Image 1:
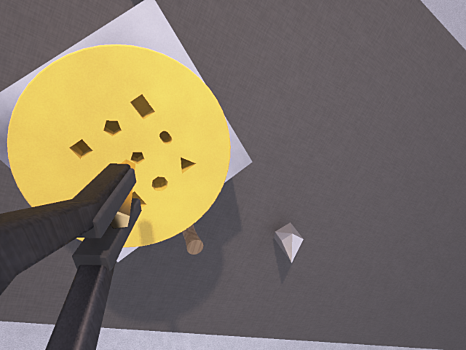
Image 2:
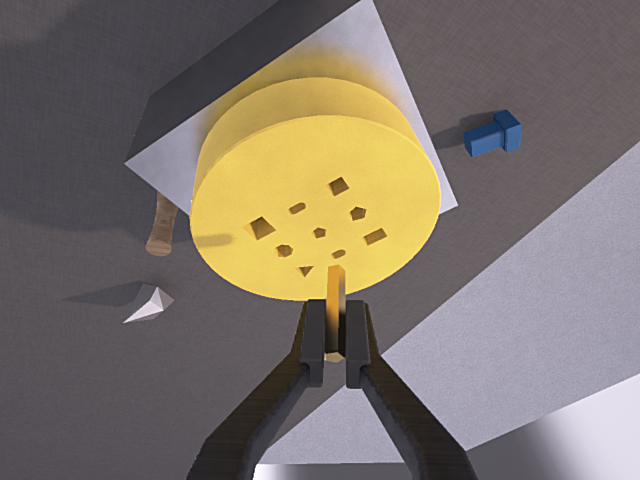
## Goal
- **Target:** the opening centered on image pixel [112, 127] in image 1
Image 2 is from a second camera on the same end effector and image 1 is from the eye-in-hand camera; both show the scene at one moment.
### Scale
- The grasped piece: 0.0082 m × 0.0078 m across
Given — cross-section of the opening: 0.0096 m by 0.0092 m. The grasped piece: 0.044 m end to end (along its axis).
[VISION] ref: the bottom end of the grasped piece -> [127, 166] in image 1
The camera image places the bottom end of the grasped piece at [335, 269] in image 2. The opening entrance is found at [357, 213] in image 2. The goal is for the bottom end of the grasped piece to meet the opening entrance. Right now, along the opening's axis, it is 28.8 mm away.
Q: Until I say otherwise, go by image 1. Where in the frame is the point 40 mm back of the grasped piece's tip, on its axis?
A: [119, 214]
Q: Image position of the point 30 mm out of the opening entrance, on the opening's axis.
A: [109, 138]
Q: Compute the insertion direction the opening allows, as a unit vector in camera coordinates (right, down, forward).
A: [-0.35, -0.31, 0.88]
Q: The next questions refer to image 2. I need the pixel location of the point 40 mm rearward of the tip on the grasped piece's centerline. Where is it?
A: [334, 347]
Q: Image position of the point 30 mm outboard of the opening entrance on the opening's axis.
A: [370, 260]
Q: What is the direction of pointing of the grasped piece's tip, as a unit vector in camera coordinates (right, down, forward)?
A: [0.05, -0.66, 0.75]
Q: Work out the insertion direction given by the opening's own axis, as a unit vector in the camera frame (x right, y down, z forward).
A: [-0.13, -0.72, 0.68]
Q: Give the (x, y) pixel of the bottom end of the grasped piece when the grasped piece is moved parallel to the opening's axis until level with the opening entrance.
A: [326, 224]
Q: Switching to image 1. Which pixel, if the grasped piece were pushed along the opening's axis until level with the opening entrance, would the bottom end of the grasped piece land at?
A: [127, 152]
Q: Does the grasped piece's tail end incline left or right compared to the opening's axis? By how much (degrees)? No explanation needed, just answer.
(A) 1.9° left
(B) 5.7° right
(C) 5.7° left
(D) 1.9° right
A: C
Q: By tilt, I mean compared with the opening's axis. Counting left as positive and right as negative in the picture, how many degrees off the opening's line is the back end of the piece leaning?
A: 5.7°
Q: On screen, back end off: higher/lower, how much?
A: Lower, 10.1°
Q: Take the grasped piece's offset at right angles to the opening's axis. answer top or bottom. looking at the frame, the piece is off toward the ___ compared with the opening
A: bottom
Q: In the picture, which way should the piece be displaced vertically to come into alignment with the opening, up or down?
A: Up
